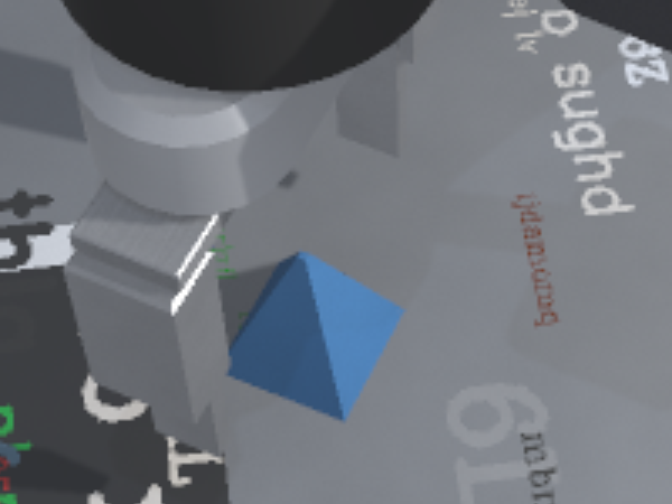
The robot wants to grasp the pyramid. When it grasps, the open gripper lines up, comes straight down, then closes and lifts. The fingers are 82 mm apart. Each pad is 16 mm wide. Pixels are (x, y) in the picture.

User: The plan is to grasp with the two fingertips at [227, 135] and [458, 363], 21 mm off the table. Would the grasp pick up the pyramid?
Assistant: No
